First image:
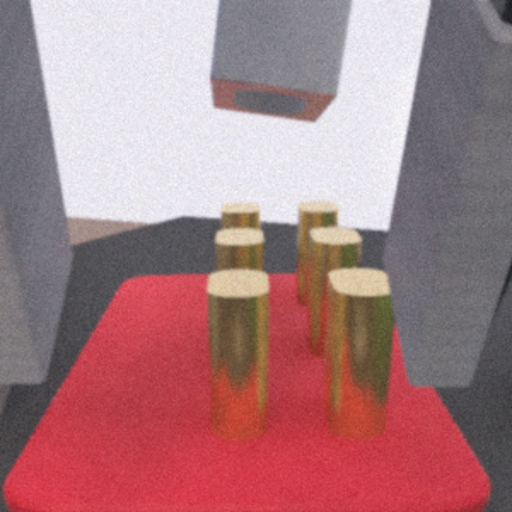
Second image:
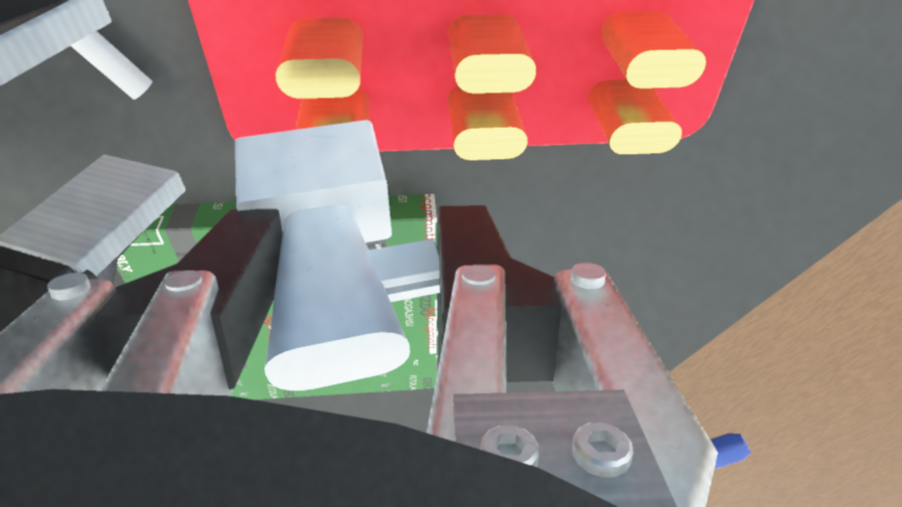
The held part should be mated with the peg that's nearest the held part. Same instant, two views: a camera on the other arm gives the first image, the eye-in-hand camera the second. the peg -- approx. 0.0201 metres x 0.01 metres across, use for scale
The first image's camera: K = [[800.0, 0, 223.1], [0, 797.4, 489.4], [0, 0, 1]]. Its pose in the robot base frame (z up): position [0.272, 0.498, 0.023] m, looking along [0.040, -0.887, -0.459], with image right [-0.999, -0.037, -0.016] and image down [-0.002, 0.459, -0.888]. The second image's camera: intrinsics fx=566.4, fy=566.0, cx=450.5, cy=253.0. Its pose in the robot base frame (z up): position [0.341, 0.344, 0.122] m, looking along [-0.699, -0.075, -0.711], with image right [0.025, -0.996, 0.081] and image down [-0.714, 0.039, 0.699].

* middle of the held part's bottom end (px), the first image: [268, 103]
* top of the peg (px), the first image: [238, 282]
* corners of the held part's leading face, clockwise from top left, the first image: [209, 78], [338, 97], [316, 123], [212, 108]
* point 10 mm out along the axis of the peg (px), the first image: [237, 220]
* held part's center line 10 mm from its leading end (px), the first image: [278, 29]
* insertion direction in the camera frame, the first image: [0.02, 0.89, 0.46]
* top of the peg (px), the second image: [318, 79]
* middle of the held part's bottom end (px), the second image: [311, 159]
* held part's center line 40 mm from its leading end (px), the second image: [333, 316]
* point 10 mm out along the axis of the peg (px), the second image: [314, 99]
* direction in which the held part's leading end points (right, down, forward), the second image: [-0.24, -0.78, 0.58]
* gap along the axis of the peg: 27 mm
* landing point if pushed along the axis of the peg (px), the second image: [321, 97]
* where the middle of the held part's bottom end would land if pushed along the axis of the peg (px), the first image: [267, 282]

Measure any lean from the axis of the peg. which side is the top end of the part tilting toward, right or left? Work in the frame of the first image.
right

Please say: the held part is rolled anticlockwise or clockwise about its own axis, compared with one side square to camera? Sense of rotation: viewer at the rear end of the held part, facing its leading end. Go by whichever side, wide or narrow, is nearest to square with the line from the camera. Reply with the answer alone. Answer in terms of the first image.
anticlockwise

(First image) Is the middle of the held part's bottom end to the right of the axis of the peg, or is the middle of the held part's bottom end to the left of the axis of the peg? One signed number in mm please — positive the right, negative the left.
5

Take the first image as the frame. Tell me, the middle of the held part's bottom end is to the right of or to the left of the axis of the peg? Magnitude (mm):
right, 5 mm

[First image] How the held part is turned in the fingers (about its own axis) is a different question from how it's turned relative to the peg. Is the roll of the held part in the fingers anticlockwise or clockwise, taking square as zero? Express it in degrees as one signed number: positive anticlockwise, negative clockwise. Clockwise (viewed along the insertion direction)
-1

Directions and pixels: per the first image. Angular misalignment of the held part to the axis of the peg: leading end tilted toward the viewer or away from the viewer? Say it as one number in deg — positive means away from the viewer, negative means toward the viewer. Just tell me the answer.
-10

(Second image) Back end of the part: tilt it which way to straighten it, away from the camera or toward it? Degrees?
Toward the camera, 5°

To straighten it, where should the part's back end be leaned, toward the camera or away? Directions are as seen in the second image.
It should be leaned toward the camera.

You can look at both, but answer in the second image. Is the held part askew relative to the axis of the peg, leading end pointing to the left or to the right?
left

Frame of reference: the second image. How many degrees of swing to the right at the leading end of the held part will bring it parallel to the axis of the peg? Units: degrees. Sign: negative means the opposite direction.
11
